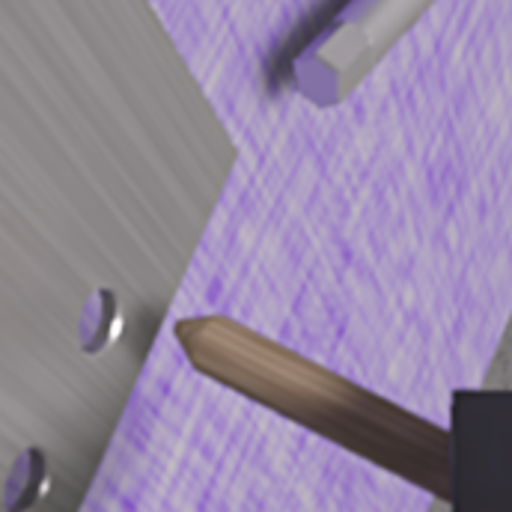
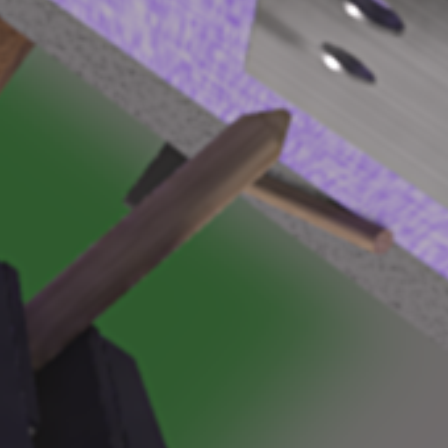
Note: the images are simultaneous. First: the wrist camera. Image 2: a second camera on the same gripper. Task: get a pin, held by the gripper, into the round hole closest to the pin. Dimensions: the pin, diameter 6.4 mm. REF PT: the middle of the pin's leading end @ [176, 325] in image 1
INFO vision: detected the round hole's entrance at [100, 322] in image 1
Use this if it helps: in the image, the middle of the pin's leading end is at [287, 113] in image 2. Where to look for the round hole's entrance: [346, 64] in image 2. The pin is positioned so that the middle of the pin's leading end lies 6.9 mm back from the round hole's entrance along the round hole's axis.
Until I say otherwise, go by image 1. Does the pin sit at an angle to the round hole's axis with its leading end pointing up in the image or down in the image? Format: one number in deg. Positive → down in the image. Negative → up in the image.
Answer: -10
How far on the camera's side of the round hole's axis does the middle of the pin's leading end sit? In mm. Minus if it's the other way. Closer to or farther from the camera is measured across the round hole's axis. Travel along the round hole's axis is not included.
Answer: -2.7
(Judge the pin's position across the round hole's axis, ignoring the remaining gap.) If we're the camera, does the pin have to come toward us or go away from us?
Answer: toward us
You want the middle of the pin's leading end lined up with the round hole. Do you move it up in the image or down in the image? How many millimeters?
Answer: Down, 1.8 mm
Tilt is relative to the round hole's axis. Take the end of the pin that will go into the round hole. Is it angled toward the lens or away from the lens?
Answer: Toward the lens
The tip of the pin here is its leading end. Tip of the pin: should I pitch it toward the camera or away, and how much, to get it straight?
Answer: Away, 8°
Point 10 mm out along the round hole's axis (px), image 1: [185, 347]
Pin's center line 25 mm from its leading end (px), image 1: [392, 437]
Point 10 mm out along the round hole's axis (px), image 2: [286, 142]
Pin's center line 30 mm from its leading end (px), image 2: [78, 296]
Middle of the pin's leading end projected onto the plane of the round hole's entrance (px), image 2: [327, 60]
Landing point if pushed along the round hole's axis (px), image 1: [118, 308]
